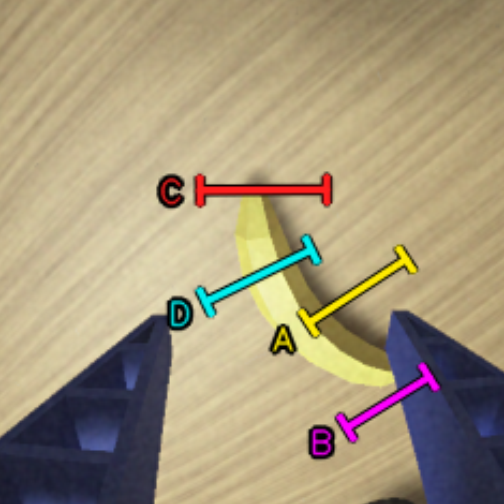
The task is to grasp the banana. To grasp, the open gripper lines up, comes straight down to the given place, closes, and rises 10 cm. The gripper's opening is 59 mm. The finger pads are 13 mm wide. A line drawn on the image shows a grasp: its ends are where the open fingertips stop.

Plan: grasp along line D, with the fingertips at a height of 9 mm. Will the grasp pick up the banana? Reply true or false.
true
